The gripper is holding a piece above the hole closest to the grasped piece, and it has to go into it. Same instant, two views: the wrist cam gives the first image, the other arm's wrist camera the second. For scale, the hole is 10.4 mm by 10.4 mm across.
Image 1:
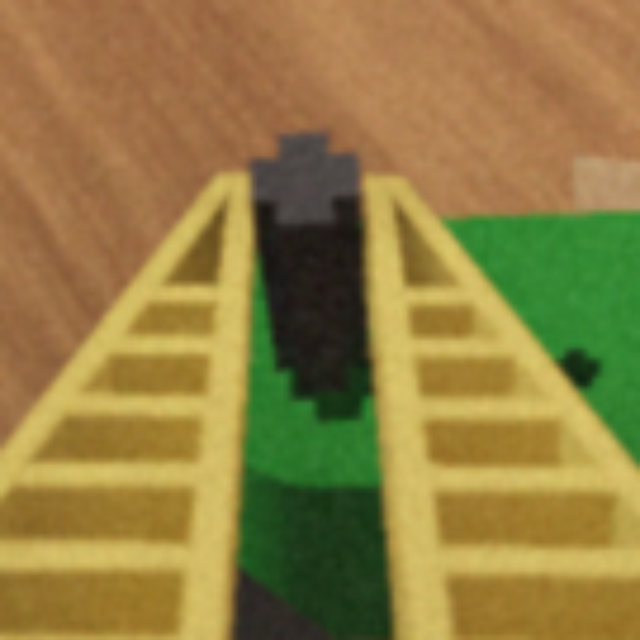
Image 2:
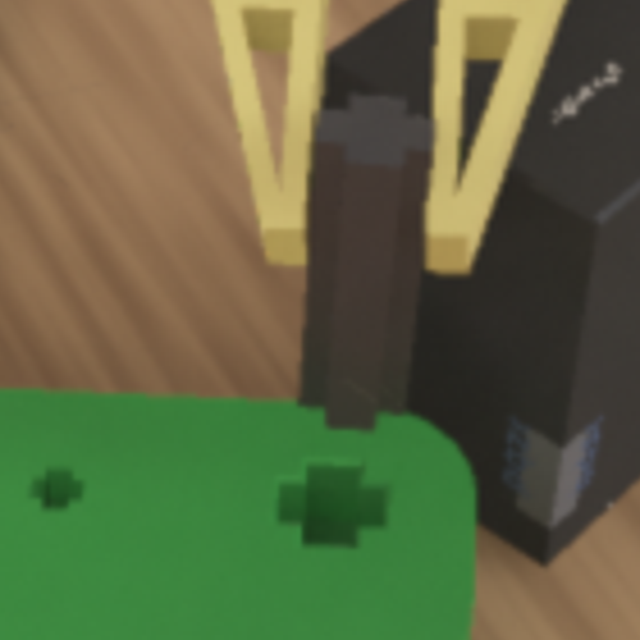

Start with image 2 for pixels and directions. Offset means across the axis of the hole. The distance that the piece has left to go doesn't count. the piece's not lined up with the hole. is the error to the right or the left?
to the right
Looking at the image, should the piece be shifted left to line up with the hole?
Yes
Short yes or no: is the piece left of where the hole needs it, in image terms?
No
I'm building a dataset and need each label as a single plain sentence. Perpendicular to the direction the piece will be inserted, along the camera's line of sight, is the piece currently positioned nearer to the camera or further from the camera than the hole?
It is positioned further from the camera.
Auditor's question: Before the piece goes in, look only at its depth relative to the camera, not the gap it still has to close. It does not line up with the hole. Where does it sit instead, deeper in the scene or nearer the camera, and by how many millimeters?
Deeper in the scene, 4.0 mm
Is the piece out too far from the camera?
Yes
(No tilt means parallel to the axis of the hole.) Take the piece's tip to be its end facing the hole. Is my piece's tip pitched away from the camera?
No.
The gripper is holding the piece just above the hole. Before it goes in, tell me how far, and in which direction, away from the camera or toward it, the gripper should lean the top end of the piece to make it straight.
5 degrees, toward the camera
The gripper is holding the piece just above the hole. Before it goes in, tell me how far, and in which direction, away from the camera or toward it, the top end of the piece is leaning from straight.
5 degrees, away from the camera
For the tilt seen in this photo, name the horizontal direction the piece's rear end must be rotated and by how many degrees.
Left, 3°
